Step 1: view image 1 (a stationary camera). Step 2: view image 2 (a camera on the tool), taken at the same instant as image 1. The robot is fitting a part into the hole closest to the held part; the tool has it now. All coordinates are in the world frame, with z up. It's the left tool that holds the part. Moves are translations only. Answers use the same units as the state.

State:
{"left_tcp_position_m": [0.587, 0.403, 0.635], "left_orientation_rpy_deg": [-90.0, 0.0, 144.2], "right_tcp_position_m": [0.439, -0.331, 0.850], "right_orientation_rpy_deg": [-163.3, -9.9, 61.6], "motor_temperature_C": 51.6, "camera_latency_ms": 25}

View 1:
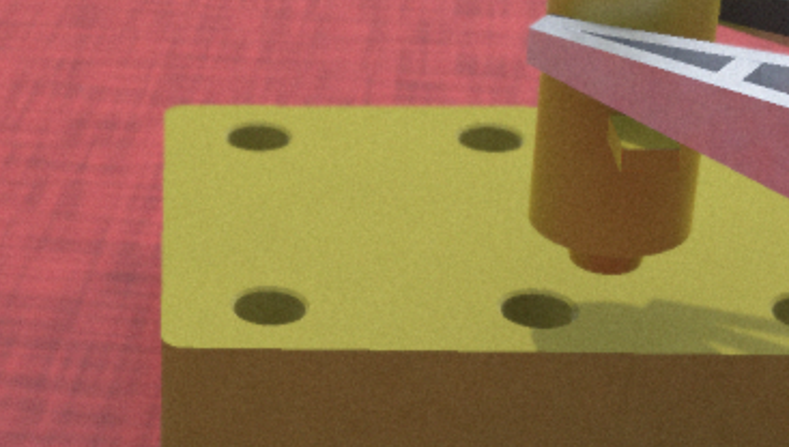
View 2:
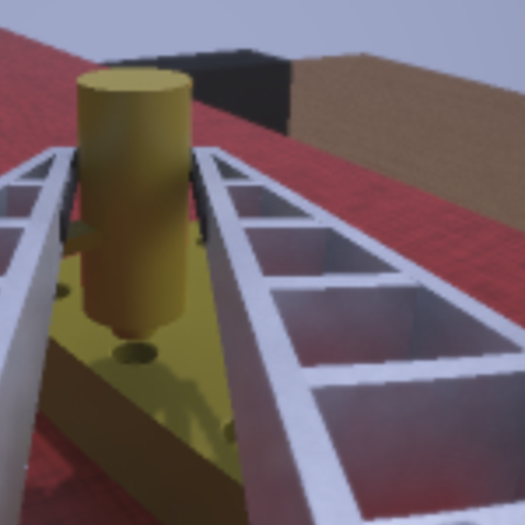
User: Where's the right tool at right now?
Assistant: [0.439, -0.331, 0.850]

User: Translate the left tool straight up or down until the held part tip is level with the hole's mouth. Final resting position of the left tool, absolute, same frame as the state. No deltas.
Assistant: [0.587, 0.403, 0.624]
